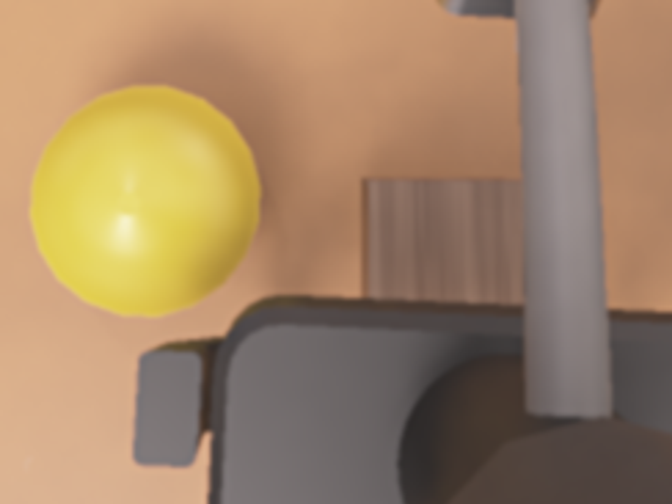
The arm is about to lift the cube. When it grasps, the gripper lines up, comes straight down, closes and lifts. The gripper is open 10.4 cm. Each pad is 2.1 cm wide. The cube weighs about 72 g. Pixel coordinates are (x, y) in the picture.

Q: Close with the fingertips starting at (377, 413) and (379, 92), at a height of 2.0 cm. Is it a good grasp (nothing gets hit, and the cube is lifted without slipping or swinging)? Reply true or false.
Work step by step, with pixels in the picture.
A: Way in: clear.
The fingers overlap it by 2.9 cm from their tips.
Width at the pads: 4.8 cm
Once gripped, the pads press on it head-on.
Weight: about 72 g
Center of mass: (440, 255), 2.1 cm horizontally from the middle of where it's gripped
The pads can hold that.
Answer: true
